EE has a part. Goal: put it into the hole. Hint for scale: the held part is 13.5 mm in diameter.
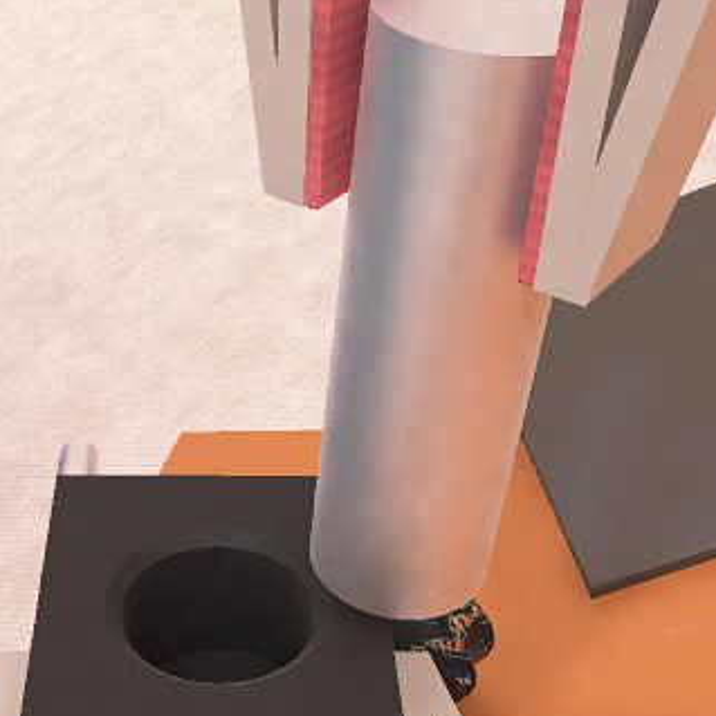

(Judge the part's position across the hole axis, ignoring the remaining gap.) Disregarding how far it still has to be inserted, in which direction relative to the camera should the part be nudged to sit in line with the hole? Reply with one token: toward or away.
toward

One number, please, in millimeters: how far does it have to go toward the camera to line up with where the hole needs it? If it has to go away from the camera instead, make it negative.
+4.4 mm

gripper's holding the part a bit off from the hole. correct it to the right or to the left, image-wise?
to the left

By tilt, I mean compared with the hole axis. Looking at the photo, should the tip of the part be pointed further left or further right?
It should be pointed further right.

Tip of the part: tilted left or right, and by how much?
Left by 1.9°

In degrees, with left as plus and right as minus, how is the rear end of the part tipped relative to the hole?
-1.9°
